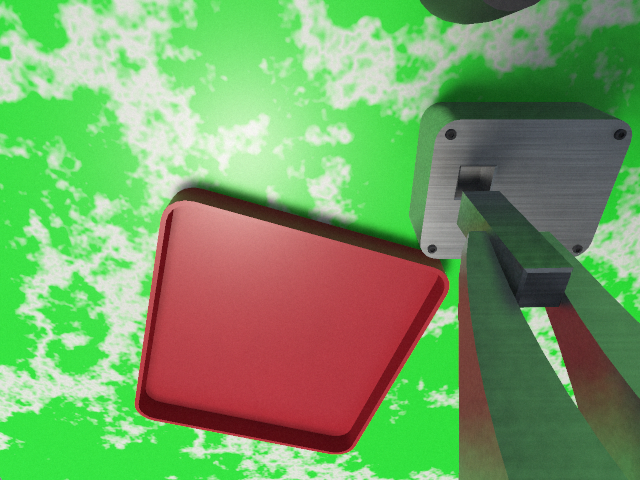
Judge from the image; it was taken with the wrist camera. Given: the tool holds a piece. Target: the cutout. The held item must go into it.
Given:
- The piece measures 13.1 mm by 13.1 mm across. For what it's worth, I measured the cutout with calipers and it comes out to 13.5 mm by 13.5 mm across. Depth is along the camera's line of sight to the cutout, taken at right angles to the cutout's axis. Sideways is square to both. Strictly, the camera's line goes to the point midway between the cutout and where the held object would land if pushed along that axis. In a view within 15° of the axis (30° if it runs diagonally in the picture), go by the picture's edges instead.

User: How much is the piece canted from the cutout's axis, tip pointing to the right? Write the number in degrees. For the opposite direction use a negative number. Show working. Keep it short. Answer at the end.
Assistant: Tip at [476, 206]
30 mm back along its center line: [511, 250]
If it were straight, that would be at [507, 251]
The difference has a component of 3.6 px to the right
At about 3.5 px/mm, that's 3.6 / 3.5 = 1.0 mm
Its back end leans asin(1.0 / 30) = 2° that way, so its tip points to the left
So: -2

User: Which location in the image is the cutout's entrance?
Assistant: [475, 182]

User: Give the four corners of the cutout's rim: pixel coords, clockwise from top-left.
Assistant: [461, 167], [495, 167], [488, 198], [455, 198]

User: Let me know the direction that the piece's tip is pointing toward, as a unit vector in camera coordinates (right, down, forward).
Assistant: [-0.04, -0.51, 0.86]

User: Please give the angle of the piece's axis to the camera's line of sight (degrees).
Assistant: 34 deg

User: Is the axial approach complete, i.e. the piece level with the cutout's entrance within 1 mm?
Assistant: No

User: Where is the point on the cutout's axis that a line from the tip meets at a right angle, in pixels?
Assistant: [492, 204]

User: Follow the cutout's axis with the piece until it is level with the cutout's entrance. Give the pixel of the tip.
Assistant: [461, 185]
